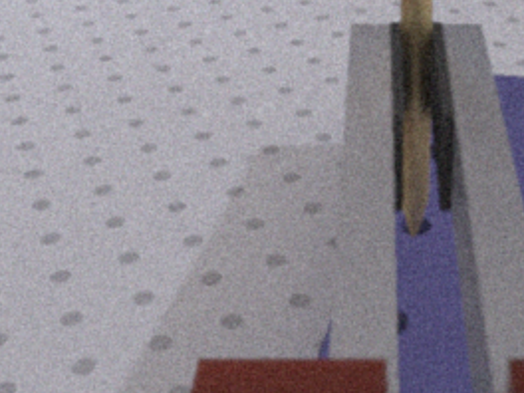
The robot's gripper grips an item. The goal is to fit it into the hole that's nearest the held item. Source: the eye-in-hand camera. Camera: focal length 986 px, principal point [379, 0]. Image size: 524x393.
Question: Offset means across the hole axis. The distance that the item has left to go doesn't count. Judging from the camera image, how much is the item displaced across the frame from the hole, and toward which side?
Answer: 4.0 mm toward the right
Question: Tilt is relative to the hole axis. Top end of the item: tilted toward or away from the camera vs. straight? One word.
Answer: away
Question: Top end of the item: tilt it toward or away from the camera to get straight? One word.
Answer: toward
